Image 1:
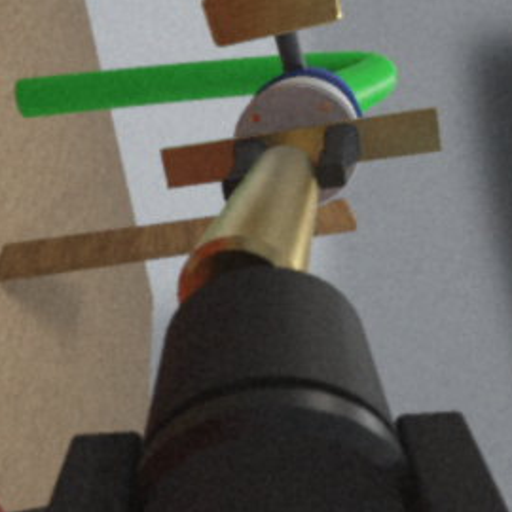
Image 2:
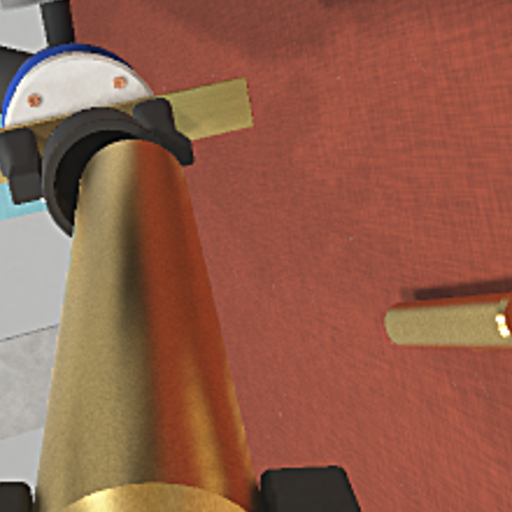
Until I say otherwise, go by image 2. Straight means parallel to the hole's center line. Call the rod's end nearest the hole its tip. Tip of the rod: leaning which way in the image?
Right
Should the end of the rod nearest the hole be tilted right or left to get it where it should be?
left
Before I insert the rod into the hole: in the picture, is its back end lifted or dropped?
Dropped
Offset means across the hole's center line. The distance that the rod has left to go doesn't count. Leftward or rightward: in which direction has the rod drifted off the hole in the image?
Rightward
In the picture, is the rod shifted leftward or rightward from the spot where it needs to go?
It's shifted rightward.
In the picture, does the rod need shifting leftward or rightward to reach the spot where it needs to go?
It needs shifting leftward.
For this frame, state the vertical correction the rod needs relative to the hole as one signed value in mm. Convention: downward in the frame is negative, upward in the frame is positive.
-2.3 mm
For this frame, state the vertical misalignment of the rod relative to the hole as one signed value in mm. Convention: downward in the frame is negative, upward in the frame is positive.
+2.3 mm
